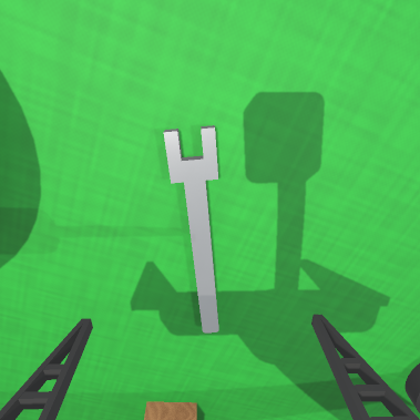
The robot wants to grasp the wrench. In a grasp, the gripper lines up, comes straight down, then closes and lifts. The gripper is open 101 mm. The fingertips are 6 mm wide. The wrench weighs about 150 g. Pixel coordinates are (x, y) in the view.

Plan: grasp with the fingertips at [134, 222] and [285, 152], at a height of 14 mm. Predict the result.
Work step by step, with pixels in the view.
Way in: clear.
Between the pads: nothing. They close 6 mm short of it.
Answer: The fingers miss it, and close on air.
